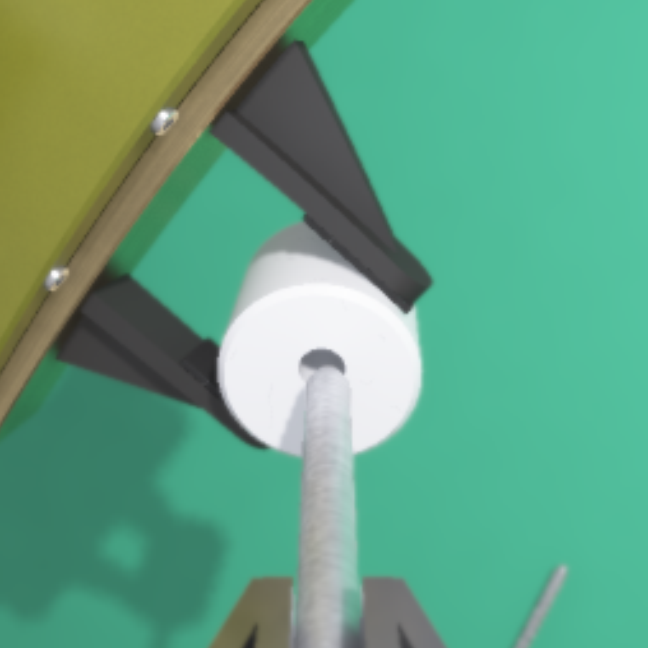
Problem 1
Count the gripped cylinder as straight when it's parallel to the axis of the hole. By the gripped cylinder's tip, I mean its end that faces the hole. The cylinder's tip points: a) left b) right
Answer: a
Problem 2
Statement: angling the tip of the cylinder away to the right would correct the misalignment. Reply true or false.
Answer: true
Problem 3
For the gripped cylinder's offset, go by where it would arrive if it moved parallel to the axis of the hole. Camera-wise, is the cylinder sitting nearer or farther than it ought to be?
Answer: farther
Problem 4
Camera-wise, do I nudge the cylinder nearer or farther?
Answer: nearer
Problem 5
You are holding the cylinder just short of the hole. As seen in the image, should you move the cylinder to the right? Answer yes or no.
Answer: No
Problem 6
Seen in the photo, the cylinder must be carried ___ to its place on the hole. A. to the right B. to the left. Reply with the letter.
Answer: B
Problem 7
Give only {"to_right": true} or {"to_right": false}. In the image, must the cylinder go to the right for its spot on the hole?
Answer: {"to_right": false}
